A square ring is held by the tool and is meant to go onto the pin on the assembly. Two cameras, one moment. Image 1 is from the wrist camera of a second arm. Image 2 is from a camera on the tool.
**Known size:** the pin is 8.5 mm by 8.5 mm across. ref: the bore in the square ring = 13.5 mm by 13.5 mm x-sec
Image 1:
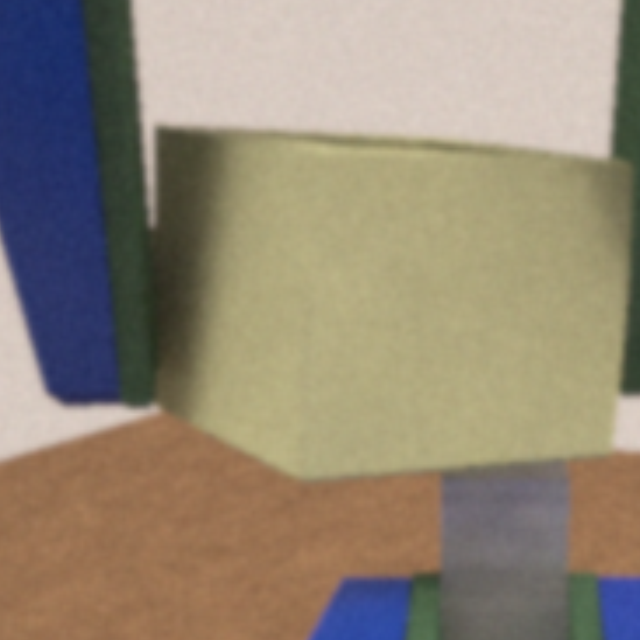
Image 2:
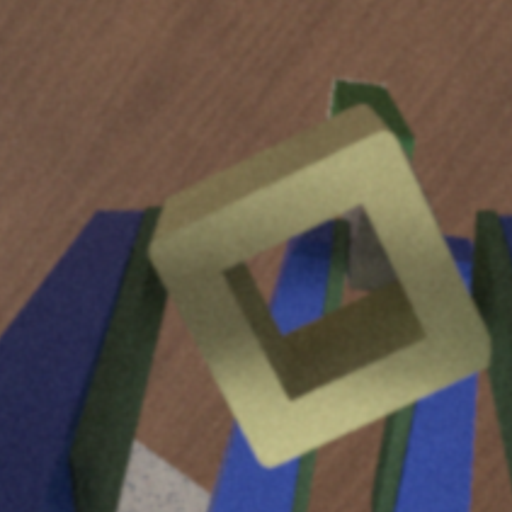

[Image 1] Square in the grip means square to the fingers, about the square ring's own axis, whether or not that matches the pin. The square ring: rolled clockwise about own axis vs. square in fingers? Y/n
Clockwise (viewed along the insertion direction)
no

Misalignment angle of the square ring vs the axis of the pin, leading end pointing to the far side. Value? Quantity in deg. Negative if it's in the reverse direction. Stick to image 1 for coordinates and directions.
+0.6

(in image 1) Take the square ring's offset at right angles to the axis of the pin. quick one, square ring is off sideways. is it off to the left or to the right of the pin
to the left

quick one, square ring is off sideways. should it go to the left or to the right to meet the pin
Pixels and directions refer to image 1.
to the right

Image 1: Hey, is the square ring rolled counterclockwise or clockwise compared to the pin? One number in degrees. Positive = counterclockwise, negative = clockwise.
+33.8

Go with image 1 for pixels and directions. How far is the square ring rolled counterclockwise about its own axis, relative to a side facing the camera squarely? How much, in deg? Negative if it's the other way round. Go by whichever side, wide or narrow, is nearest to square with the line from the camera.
+30.1

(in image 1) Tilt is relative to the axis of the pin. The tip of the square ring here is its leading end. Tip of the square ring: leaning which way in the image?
Left
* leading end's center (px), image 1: x=377, y=430
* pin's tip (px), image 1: x=504, y=465
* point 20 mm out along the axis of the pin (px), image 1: x=505, y=160
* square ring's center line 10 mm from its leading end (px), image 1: x=384, y=280
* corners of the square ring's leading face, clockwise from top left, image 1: x=146, y=404, x=434, y=389, x=619, y=457, x=300, y=484
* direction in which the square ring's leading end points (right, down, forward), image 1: [-0.07, 0.95, 0.30]
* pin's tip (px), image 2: x=394, y=256
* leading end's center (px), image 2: x=312, y=250
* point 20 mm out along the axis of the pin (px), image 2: x=408, y=310
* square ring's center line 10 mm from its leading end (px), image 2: x=318, y=277
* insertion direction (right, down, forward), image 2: [0.04, -0.21, 0.98]
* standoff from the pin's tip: 2 mm
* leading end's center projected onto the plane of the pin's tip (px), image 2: x=313, y=245
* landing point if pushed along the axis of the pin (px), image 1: x=377, y=465
